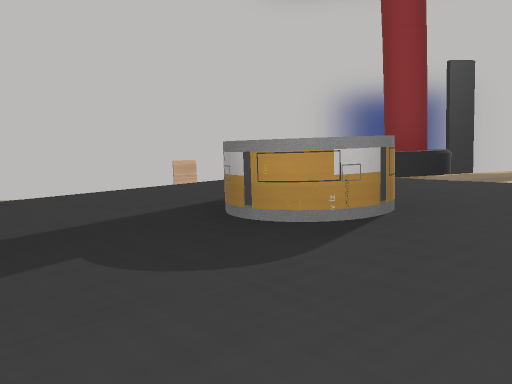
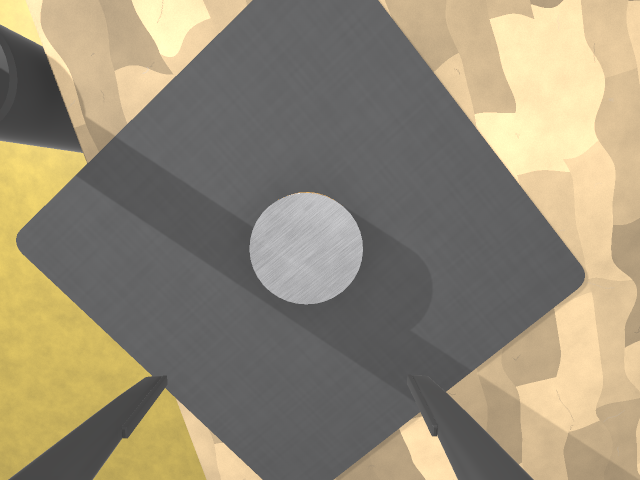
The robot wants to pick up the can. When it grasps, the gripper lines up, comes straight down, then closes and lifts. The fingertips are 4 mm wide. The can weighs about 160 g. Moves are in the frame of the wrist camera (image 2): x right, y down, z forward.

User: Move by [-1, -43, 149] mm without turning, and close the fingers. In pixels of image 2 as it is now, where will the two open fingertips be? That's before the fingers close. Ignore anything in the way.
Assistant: [248, 254] and [360, 255]

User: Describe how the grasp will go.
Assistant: It's held firmly, and lifts cleanly.

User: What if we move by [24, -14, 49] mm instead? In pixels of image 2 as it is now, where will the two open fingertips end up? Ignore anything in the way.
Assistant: [253, 314] and [427, 314]

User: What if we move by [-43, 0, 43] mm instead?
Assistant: [123, 345] and [305, 344]

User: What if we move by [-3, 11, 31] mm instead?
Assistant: [189, 375] and [383, 375]

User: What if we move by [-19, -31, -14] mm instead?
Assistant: [97, 309] and [365, 309]
